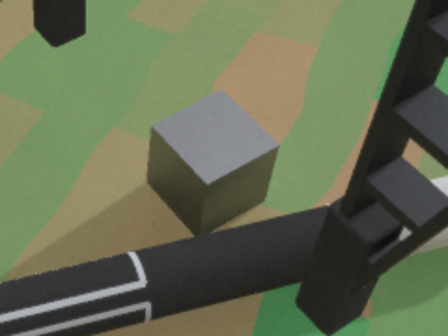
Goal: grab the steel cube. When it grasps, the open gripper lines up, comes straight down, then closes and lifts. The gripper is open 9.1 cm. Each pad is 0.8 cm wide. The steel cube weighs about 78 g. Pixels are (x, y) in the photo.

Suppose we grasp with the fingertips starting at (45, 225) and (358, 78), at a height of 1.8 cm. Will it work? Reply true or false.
true
